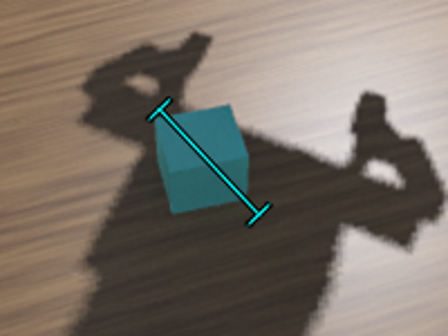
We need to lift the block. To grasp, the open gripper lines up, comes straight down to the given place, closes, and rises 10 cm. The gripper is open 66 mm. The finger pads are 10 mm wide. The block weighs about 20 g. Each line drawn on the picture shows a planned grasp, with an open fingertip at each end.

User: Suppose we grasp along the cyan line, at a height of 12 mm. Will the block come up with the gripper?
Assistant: Yes.
